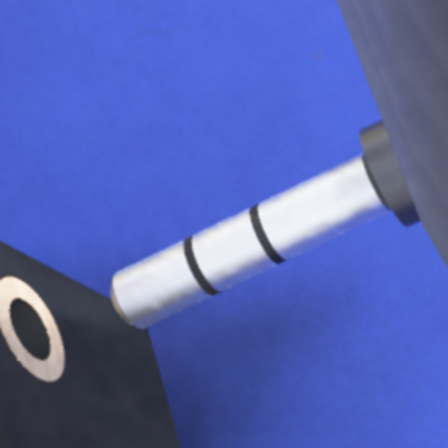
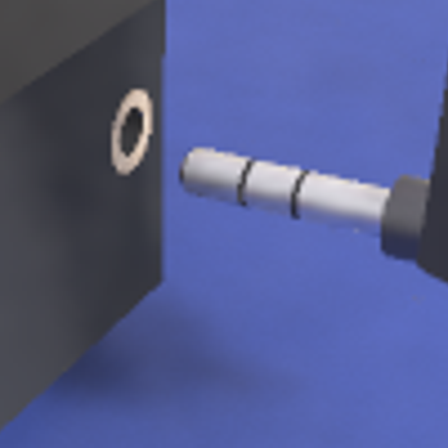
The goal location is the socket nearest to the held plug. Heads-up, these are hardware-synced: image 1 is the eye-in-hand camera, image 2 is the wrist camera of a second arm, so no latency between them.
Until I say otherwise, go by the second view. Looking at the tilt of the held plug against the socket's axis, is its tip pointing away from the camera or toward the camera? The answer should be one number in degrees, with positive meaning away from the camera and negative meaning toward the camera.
0

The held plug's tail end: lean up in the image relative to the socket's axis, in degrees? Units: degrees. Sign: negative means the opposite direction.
0

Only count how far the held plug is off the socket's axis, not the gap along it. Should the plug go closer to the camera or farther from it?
Closer

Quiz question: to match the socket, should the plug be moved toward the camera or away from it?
Toward it
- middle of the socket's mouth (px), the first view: [30, 329]
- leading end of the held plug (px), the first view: [122, 304]
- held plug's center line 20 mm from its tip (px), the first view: [296, 220]
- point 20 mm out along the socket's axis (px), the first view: [205, 244]
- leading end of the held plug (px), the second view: [186, 169]
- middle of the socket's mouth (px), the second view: [131, 131]
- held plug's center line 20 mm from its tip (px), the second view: [324, 200]
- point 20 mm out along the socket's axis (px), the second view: [266, 160]
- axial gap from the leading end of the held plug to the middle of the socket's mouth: 8.4 mm
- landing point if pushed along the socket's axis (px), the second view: [131, 157]
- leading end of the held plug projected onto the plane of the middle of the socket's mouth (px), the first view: [51, 338]
